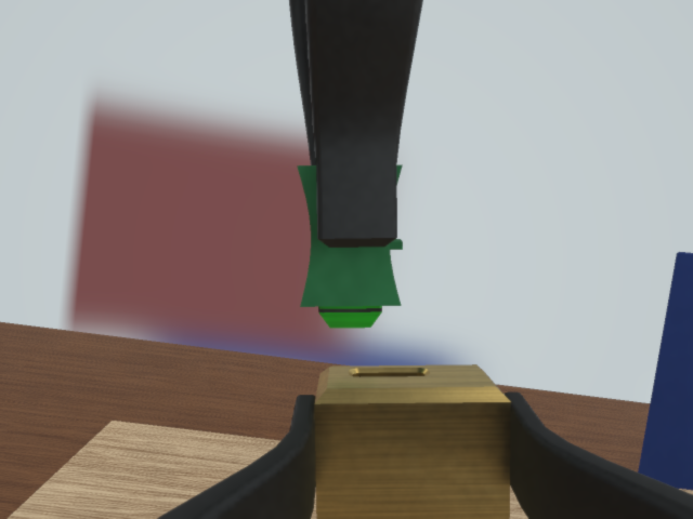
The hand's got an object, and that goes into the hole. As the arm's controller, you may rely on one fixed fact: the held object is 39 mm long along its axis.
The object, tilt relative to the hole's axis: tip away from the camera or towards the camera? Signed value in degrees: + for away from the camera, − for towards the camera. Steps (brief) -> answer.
If it were straight, the object would be seen about 79° from end-on
It's seen about 74° from end-on
Its tail end leans 79 - 74 = 5° towards the camera, so its tip points away from the camera
Answer: +5
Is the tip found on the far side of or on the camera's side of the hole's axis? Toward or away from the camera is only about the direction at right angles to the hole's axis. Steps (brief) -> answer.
Tip at (350, 326), hole at (388, 372)
Gap along the axis ≈ 8.9 mm
Pushed straight in, it lands at (350, 362)
Its miss has a component of 10.2 px away from the camera
Scale that way ≈ 1.1 px/mm
Offset = 10.2 / 1.1 = 9.3 mm
Answer: far side
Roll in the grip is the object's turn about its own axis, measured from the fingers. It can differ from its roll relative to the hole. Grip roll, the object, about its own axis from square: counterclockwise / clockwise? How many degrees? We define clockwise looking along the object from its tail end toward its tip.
clockwise, 6 deg
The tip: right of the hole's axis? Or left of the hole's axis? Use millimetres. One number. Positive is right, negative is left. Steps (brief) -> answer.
Tip at (350, 326), hole at (388, 372)
Gap along the axis ≈ 8.9 mm
Pushed straight in, it lands at (350, 362)
Its miss has a component of 37.8 px left
Scale that way ≈ 4.19 px/mm
Offset = 37.8 / 4.19 = 9.0 mm
Answer: -9.0
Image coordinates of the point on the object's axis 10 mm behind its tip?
(350, 286)
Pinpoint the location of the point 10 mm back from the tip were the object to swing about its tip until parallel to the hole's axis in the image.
(349, 286)
